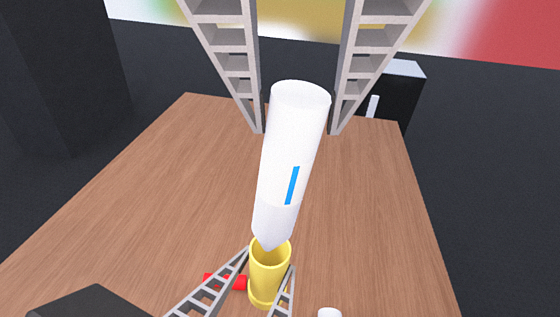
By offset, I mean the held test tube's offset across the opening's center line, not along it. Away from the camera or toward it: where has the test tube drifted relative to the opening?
Toward it

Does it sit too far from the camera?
No.

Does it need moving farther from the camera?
Yes.

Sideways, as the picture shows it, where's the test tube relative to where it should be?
Too far left

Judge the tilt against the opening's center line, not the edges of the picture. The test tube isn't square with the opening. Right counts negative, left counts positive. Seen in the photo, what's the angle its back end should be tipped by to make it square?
5°

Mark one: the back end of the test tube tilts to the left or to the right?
right

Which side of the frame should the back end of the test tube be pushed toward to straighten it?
Left
